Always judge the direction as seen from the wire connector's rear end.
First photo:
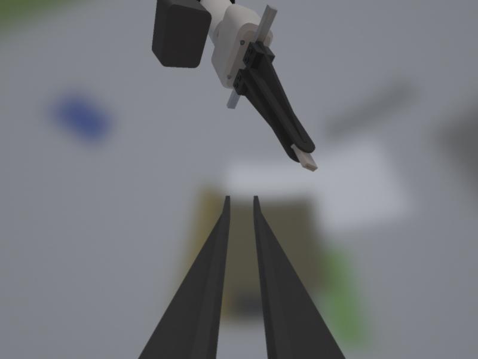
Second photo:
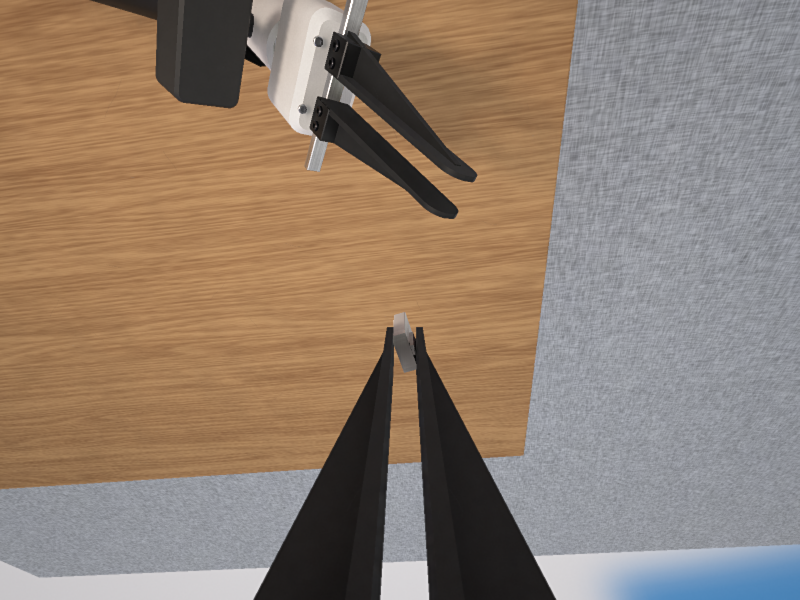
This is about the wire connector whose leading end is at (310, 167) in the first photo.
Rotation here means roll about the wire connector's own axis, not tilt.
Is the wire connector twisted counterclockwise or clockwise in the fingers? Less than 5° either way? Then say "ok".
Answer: counterclockwise

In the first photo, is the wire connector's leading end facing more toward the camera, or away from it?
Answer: toward

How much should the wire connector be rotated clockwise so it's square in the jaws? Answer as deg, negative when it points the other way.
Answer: 18
